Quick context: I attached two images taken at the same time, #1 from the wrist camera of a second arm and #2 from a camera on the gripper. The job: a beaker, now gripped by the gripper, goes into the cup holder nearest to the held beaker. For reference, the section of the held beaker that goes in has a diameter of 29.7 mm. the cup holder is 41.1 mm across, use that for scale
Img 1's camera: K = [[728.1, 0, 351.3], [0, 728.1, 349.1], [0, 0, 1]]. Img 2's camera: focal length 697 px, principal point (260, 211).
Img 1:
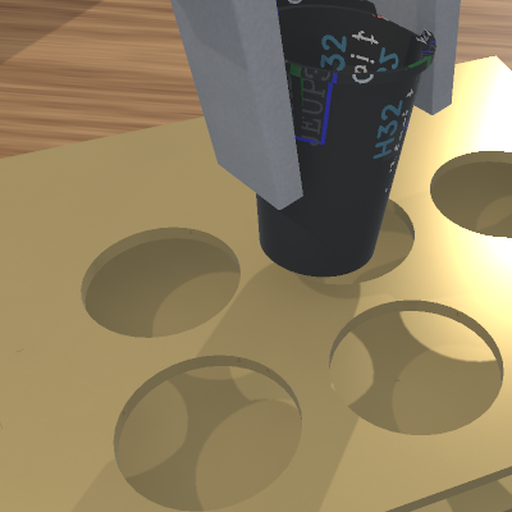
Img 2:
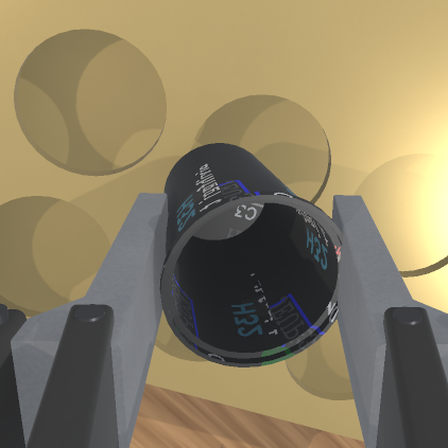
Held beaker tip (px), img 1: (317, 240)
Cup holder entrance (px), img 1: (340, 232)
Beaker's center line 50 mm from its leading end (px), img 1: (335, 46)
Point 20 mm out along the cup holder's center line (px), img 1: (339, 172)
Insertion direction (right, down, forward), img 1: [0.00, 0.65, 0.76]
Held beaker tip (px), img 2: (217, 193)
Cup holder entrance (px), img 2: (260, 164)
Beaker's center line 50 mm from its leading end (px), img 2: (255, 278)
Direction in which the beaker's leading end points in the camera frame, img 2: [-0.22, -0.39, 0.90]
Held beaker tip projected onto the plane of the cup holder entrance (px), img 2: (216, 183)
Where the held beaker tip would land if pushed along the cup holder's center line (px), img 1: (318, 264)
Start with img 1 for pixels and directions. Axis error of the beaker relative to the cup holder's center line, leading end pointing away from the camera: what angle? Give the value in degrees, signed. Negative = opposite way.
-5.1
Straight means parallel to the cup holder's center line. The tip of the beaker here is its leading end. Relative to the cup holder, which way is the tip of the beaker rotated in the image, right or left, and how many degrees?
Left, 6.6 degrees
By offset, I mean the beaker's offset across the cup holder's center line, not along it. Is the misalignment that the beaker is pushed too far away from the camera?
No
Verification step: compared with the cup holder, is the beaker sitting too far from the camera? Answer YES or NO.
NO
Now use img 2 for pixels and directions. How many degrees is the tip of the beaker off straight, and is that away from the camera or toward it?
1.5°, toward the camera
